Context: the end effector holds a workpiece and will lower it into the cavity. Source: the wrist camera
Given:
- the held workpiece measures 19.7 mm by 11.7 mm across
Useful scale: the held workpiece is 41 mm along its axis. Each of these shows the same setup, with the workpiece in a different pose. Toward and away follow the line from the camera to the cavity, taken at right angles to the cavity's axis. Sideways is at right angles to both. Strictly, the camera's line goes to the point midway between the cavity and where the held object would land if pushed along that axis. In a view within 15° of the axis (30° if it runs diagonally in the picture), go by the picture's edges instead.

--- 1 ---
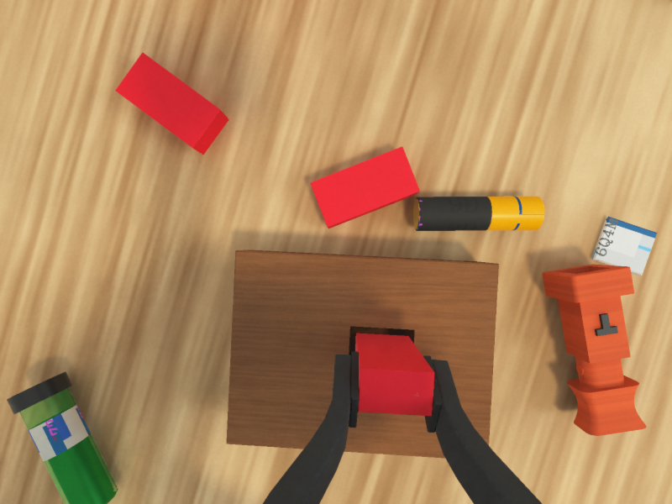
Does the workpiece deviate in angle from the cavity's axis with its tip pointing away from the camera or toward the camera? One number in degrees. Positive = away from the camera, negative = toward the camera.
0
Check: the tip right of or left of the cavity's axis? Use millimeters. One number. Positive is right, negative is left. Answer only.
0.0
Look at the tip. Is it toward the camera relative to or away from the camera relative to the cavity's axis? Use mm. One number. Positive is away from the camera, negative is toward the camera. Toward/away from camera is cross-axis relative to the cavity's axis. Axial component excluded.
0.0
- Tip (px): (381, 349)
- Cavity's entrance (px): (381, 349)

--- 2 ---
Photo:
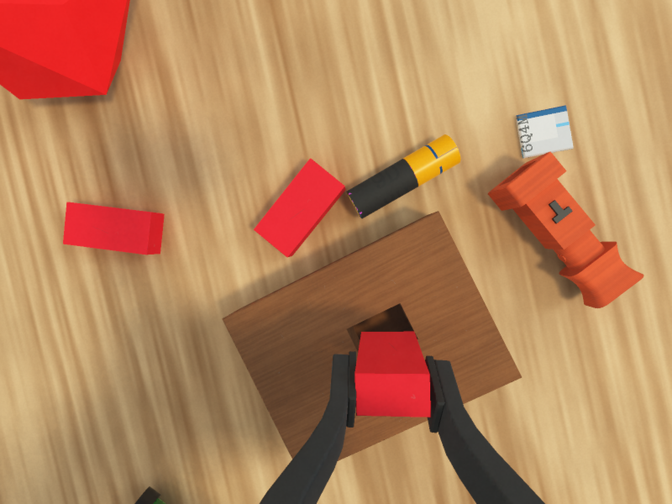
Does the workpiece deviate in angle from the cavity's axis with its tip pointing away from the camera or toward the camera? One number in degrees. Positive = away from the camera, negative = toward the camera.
-1
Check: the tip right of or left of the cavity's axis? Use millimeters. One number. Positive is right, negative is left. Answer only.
1.1
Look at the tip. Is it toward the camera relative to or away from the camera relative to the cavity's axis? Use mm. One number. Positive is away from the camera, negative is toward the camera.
2.2
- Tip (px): (388, 346)
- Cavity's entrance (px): (382, 334)

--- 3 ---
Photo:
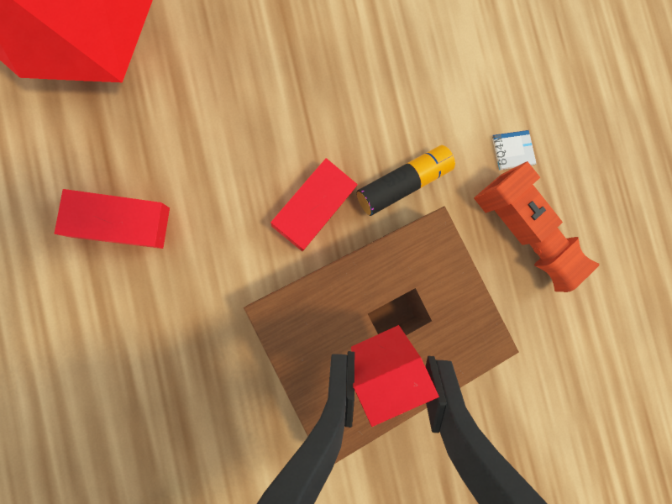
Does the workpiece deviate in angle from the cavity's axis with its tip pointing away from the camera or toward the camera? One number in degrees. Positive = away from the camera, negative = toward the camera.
6
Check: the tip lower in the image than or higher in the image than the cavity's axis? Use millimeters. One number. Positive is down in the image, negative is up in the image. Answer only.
15.0
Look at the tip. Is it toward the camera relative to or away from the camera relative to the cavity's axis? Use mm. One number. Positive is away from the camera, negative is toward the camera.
-8.1
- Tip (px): (381, 349)
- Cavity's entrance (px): (400, 317)

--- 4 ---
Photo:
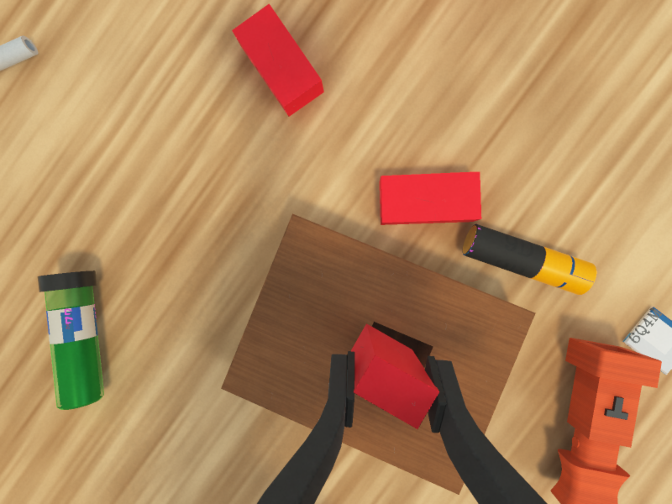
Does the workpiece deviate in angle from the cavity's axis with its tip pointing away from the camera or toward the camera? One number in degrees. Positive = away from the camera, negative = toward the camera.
-2
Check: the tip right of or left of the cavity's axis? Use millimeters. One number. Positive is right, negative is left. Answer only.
-4.6
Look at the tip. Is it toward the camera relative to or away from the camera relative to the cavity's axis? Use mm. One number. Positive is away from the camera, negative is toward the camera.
-3.5
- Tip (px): (381, 349)
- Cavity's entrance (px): (395, 353)
